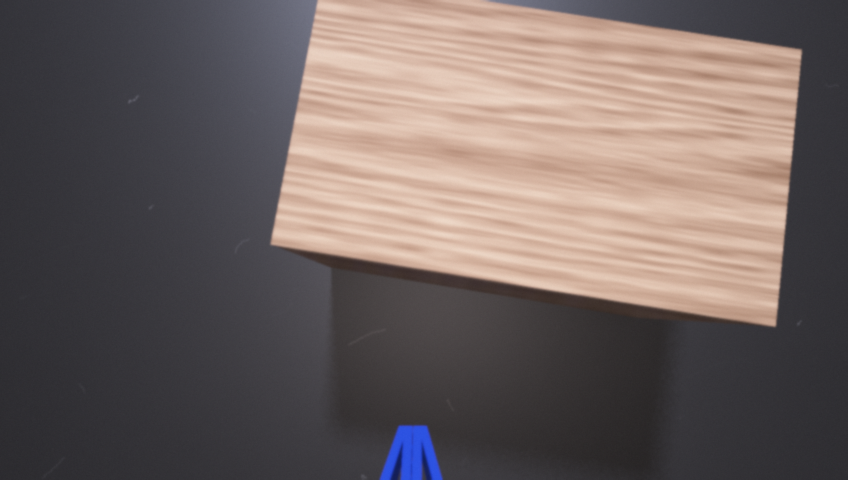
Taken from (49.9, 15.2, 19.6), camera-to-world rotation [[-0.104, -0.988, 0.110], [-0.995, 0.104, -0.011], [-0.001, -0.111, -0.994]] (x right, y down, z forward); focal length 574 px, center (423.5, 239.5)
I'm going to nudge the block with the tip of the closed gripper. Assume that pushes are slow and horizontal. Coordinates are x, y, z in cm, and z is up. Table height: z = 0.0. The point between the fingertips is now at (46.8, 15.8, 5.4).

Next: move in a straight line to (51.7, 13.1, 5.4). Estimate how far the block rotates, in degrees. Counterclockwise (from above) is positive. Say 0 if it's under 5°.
0

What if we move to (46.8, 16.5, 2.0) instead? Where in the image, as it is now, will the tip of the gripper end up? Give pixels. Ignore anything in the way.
(392, 412)
